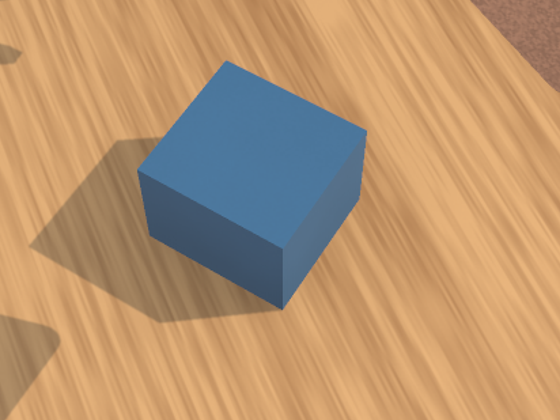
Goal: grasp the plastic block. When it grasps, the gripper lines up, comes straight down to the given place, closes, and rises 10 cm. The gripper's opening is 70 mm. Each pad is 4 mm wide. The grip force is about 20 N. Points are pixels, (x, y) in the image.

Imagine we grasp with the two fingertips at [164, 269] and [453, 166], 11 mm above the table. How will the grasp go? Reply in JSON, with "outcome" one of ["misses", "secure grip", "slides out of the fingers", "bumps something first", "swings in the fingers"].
{"outcome": "slides out of the fingers"}
